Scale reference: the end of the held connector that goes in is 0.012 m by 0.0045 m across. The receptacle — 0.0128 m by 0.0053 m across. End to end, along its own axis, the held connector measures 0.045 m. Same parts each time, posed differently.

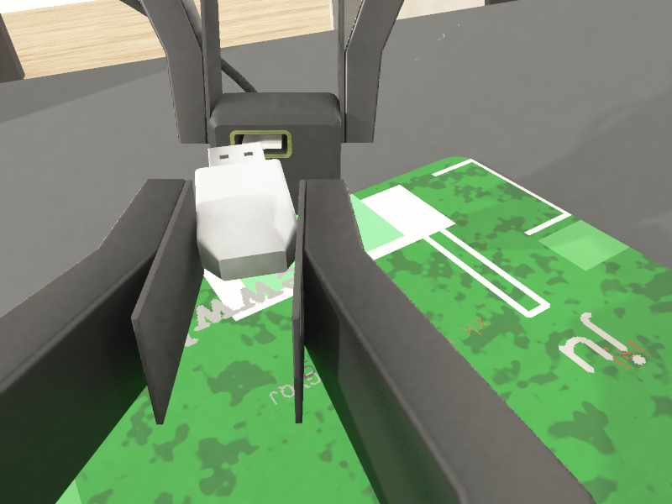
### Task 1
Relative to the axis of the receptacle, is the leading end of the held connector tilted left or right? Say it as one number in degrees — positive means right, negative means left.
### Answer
-10.0
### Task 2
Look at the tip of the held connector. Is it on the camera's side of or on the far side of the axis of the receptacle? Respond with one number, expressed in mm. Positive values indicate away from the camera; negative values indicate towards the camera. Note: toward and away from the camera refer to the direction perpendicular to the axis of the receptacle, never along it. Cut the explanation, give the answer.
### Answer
-0.4
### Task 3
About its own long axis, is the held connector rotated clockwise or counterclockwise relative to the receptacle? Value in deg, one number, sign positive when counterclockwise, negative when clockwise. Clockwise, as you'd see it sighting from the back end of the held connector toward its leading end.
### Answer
2.3

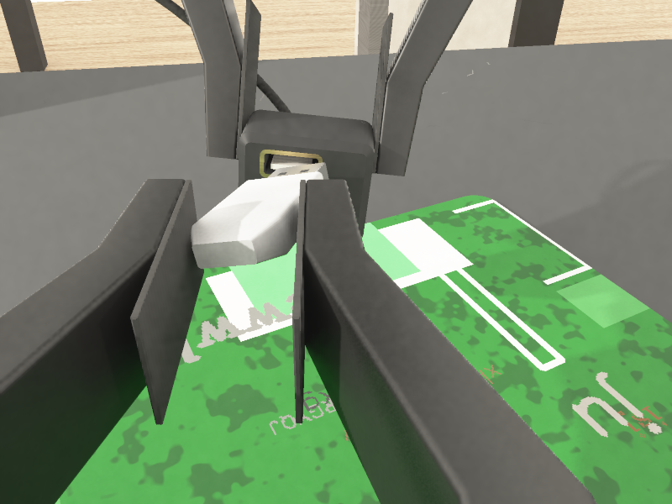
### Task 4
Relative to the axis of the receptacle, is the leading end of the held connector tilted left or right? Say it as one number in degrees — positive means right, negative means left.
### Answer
13.5
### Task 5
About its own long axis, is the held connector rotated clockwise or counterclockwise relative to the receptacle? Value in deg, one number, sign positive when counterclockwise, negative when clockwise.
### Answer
17.8
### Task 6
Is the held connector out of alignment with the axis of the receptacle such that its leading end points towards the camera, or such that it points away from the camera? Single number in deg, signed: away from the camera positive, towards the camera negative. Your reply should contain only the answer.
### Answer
4.1

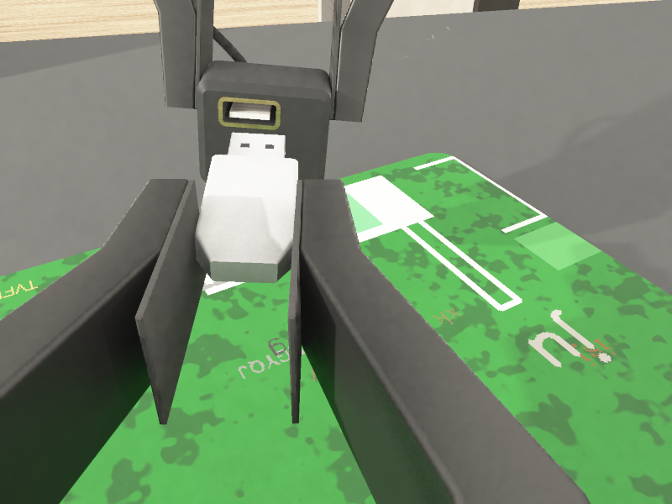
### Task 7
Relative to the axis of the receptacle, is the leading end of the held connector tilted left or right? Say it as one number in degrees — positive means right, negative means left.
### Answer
-2.7
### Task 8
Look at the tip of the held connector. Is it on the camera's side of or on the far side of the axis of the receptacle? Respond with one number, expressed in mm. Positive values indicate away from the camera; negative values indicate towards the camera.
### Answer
1.2
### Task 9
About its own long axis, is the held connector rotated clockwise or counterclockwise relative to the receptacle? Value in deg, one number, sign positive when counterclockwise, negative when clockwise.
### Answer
0.4
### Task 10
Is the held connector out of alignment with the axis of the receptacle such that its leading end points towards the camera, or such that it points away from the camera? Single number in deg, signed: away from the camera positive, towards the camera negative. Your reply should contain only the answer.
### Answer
-4.5
